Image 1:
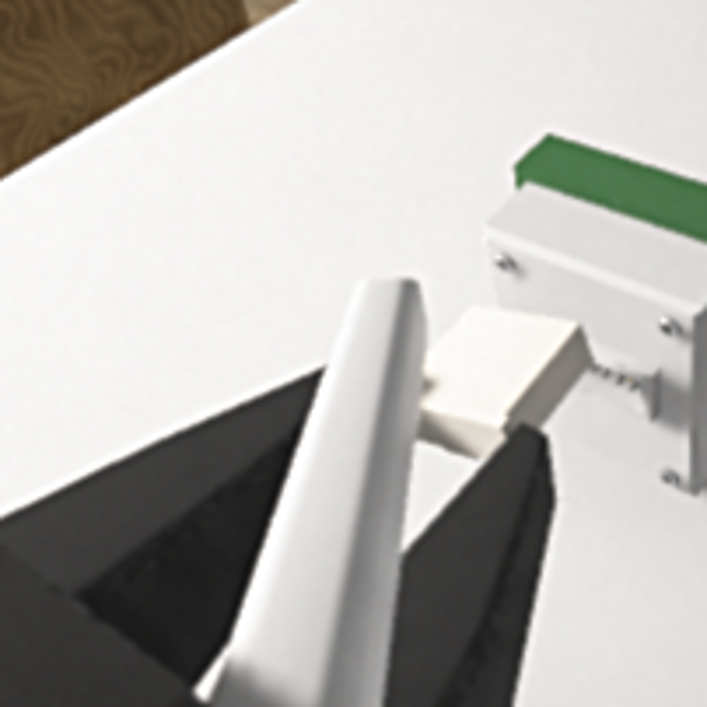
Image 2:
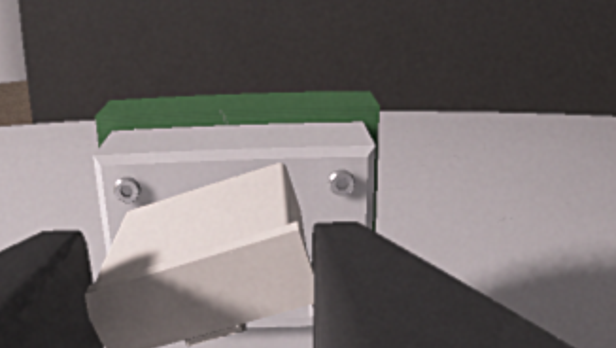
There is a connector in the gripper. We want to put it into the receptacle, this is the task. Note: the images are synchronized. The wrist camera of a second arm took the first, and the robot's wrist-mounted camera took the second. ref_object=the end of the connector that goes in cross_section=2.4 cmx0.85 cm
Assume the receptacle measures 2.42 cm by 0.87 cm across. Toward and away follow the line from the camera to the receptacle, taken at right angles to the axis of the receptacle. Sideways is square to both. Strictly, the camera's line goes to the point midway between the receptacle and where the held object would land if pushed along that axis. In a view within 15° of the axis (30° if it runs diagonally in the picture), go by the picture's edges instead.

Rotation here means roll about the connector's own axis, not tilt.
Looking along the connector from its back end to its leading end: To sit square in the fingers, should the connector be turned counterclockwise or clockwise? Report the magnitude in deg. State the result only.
16.3° clockwise
